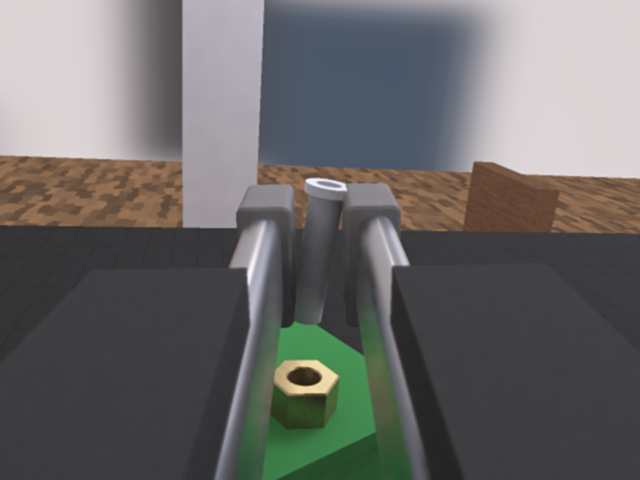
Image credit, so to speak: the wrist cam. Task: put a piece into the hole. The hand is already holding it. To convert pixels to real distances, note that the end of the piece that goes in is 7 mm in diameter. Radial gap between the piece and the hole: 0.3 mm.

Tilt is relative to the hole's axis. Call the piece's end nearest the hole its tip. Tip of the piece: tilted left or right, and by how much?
Left by 5°
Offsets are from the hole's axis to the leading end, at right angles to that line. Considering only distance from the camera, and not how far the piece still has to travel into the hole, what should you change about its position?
Move it farther from the camera
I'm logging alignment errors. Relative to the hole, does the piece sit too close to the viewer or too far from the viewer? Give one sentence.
It sits too close to the viewer.
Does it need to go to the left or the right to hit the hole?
right
